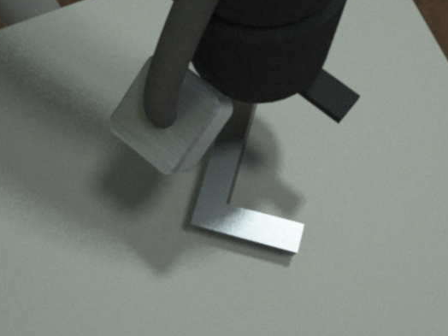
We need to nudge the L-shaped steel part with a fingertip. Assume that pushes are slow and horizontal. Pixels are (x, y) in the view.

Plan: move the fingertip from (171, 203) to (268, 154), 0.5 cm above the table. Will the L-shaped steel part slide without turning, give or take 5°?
No
